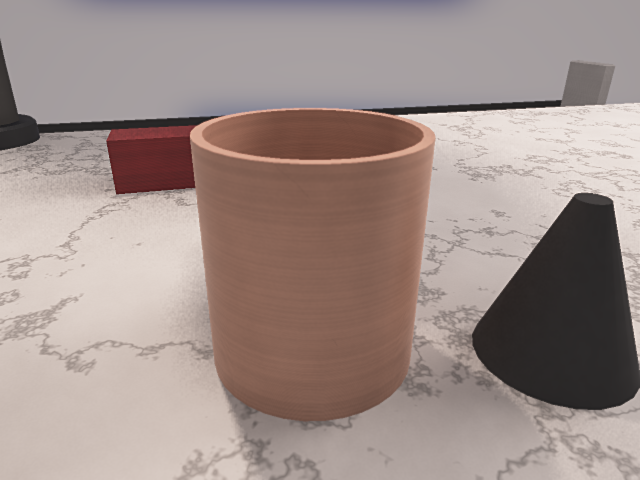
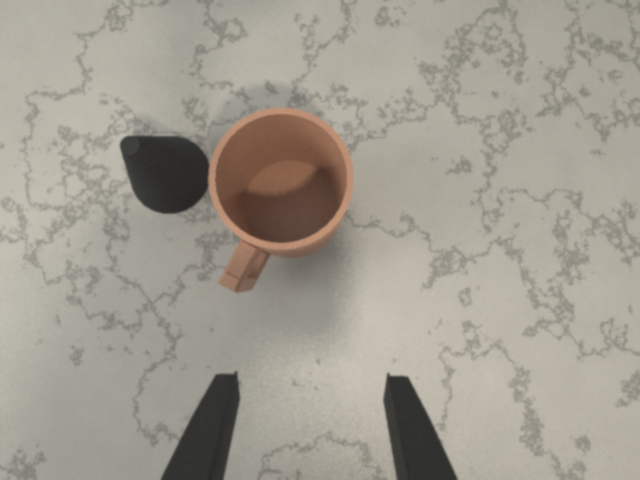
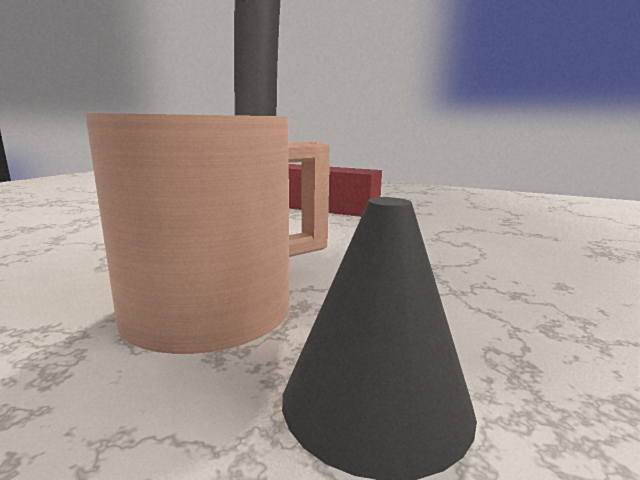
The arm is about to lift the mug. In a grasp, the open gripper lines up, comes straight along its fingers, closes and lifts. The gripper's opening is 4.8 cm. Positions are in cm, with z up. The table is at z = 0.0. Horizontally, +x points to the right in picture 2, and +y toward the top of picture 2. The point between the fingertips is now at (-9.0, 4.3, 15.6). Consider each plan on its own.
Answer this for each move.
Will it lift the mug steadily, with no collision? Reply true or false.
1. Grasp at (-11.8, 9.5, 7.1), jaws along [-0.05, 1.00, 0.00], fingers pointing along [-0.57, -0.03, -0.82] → true
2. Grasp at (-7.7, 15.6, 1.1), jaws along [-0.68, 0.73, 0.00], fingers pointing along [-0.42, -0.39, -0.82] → false
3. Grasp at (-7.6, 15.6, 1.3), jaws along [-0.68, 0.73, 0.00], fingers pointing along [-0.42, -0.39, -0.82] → false
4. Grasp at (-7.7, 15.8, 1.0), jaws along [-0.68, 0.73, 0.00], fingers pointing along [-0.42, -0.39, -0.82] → false
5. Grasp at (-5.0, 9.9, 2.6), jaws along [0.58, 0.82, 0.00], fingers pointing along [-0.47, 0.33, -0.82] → false
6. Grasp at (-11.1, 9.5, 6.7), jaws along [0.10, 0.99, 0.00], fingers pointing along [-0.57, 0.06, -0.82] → true
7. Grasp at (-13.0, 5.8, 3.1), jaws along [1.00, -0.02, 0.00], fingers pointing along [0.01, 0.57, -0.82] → false
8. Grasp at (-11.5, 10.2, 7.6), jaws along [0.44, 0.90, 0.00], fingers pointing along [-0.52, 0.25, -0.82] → true
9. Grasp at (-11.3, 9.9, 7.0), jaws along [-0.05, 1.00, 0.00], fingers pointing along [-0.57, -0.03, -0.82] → true
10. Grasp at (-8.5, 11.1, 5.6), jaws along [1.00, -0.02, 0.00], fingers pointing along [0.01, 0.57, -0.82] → false
